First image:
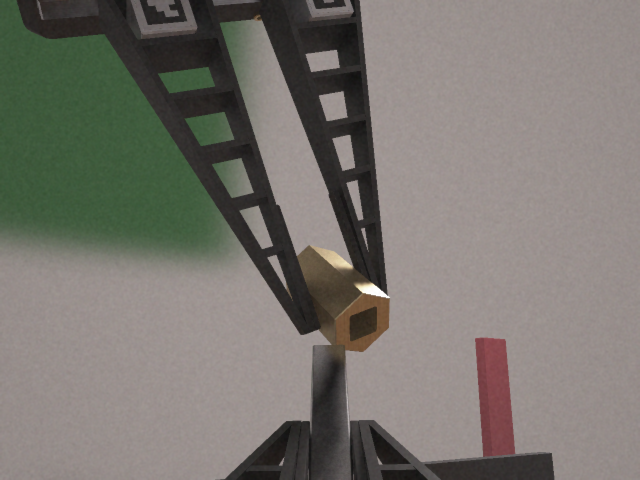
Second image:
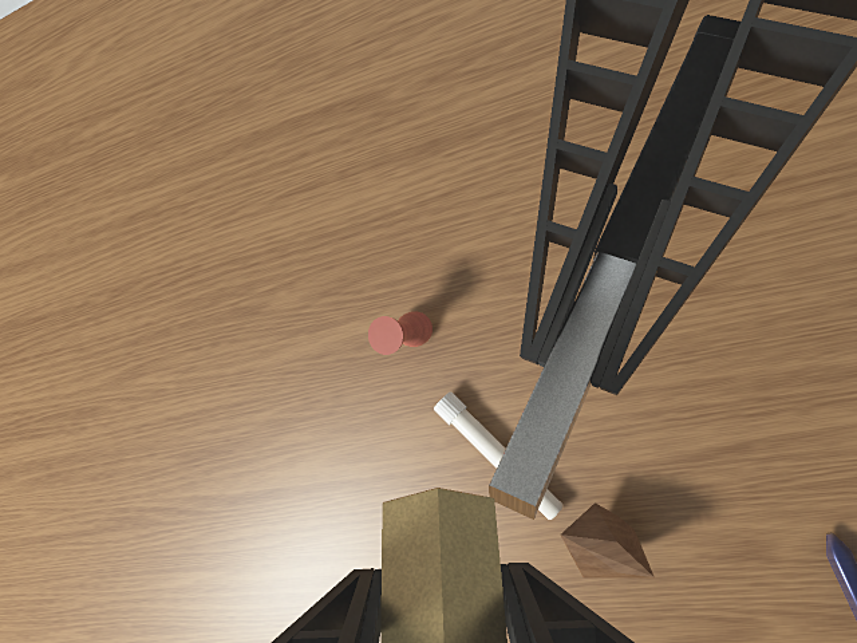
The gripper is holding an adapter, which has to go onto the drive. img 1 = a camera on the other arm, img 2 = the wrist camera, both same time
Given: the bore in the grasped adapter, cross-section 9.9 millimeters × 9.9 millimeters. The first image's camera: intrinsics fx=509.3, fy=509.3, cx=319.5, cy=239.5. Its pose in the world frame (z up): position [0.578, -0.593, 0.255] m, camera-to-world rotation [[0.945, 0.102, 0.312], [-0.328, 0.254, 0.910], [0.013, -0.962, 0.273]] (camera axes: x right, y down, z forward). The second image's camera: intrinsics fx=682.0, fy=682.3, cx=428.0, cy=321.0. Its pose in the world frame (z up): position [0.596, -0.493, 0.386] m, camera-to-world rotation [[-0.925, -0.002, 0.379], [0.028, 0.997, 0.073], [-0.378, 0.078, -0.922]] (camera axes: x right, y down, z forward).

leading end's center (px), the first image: (363, 323)
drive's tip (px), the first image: (328, 358)
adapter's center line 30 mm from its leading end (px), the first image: (316, 278)
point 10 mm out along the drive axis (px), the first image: (328, 339)
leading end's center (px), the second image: (438, 511)
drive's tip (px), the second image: (511, 502)
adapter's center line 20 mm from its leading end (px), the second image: (443, 628)
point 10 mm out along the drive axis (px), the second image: (490, 551)
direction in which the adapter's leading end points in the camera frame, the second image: [-0.03, -0.81, 0.59]
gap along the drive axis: 0.9 cm
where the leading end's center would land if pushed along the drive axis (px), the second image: (459, 469)
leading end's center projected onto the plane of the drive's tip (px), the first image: (365, 340)
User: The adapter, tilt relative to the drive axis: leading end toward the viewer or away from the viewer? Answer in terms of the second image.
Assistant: away
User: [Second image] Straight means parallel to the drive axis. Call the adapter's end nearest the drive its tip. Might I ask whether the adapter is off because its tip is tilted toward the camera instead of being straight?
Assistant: No
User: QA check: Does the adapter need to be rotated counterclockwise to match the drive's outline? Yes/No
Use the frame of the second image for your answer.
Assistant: Yes
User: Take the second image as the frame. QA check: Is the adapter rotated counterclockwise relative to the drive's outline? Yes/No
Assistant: No
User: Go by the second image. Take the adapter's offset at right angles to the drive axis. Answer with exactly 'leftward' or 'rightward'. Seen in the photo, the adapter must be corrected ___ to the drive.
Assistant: rightward
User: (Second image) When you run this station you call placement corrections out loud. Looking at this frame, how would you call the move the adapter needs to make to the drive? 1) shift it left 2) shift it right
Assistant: 2
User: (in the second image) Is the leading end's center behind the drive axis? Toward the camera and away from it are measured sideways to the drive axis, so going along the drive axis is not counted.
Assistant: no
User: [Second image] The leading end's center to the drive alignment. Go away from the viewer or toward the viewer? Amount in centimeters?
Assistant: away, 0.5 cm
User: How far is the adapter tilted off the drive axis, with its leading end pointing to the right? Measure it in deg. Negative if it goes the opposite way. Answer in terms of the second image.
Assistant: -28
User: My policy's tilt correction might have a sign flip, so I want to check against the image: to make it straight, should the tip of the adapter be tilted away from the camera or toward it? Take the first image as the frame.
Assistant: The tip should be tilted toward the camera.
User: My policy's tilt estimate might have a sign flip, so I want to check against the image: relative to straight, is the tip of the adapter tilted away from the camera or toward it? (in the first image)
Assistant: The tip is tilted away from the camera.
